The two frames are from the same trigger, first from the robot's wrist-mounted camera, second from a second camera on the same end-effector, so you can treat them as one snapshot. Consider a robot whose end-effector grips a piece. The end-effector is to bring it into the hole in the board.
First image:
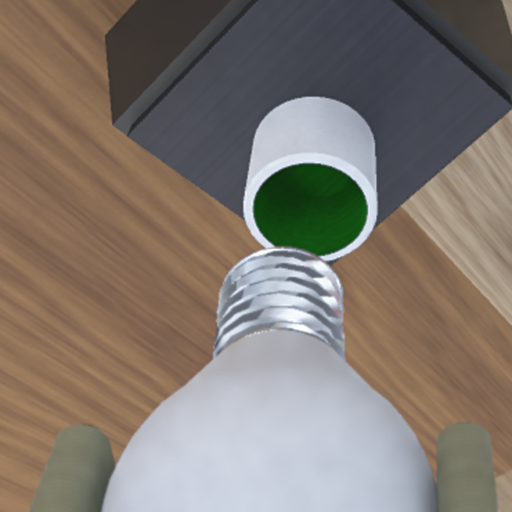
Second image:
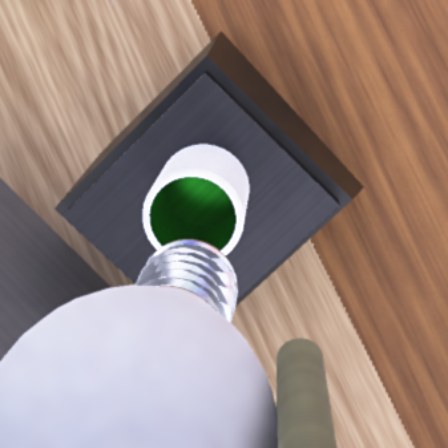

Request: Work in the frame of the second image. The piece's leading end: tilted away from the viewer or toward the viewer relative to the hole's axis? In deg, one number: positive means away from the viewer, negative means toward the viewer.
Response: -1
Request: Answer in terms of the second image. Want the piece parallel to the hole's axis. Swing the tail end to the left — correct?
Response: No
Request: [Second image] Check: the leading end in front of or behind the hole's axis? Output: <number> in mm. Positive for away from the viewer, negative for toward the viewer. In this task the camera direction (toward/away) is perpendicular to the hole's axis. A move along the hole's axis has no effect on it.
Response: 1.0
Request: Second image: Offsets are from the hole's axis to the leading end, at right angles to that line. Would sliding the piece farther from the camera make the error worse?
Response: Yes
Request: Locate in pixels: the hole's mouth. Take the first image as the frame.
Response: (310, 211)
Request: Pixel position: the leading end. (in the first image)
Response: (281, 292)
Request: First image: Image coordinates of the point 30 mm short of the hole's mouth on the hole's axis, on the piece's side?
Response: (299, 380)
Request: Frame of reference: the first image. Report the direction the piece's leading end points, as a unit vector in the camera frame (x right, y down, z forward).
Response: [-0.07, -0.48, 0.87]
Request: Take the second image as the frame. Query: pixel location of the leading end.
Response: (190, 282)
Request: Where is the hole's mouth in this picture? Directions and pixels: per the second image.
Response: (192, 218)
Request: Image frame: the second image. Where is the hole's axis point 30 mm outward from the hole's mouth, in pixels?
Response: (156, 314)
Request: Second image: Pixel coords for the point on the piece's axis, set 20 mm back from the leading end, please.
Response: (156, 372)
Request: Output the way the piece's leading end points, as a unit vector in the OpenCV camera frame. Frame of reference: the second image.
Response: [0.08, -0.16, 0.98]
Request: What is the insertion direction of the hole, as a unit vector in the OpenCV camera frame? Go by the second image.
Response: [0.04, -0.16, 0.99]
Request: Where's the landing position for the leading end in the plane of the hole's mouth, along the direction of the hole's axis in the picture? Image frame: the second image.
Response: (207, 229)
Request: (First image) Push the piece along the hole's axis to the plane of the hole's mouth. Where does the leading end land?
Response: (290, 199)
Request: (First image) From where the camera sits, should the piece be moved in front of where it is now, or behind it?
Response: behind
